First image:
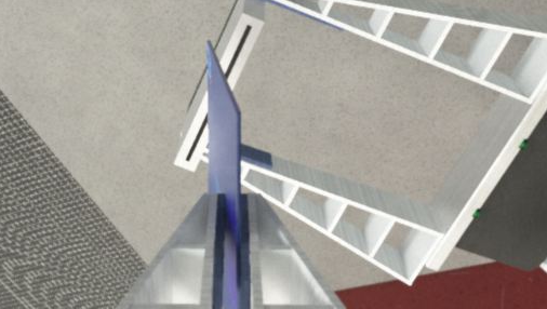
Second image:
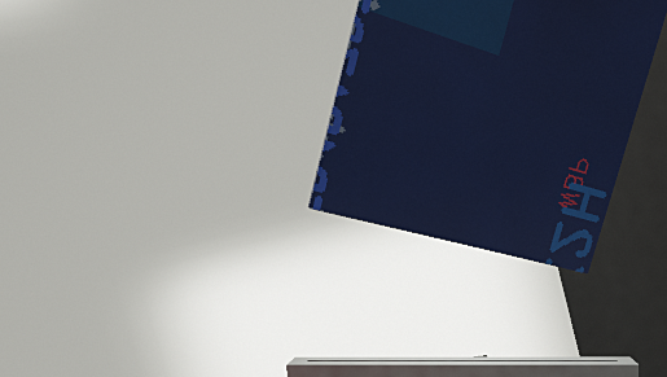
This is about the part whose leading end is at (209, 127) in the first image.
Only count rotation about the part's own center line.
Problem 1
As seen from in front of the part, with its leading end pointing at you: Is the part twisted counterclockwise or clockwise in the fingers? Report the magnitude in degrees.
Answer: Clockwise, 0.7 deg

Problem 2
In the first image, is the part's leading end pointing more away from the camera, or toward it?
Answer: Away
